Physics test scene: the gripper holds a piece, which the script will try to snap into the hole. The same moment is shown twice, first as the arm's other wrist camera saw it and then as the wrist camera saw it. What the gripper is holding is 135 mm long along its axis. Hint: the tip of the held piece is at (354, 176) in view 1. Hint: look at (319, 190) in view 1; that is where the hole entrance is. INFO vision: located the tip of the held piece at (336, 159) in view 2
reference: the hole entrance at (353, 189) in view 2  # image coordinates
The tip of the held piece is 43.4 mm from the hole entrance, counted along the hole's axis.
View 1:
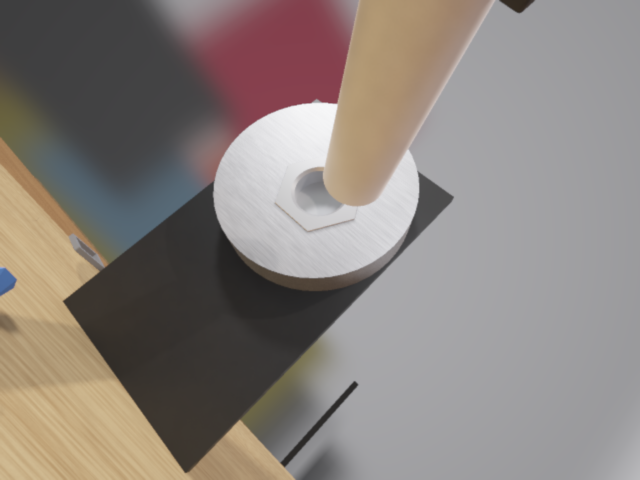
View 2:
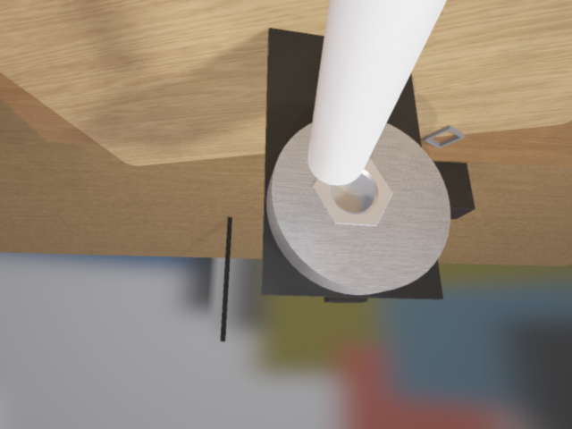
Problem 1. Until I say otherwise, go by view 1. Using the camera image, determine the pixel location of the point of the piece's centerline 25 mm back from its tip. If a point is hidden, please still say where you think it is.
(364, 152)
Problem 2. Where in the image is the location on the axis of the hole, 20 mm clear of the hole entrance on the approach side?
(318, 173)
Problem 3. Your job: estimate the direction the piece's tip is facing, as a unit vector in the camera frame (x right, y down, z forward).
[-0.07, 0.31, 0.95]
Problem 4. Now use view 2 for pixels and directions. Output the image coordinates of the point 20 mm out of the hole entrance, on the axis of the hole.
(364, 178)
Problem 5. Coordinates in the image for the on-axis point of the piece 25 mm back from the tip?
(343, 136)
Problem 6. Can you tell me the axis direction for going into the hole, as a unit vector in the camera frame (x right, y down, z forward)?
[-0.17, 0.32, 0.93]
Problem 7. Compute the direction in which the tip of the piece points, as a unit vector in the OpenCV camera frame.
[0.01, 0.33, 0.95]
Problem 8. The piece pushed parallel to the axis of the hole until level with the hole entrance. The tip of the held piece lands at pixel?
(316, 187)
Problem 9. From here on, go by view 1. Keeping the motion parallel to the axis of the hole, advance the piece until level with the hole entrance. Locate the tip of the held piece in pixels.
(352, 215)
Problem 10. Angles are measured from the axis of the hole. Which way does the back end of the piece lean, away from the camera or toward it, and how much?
Toward the camera, 7.3 degrees.
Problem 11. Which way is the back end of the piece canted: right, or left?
It's canted right.
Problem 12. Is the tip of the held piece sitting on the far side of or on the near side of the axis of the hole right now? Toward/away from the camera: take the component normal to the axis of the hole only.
near side
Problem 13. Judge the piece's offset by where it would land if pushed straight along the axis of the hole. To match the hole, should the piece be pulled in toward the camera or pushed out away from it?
Pushed out
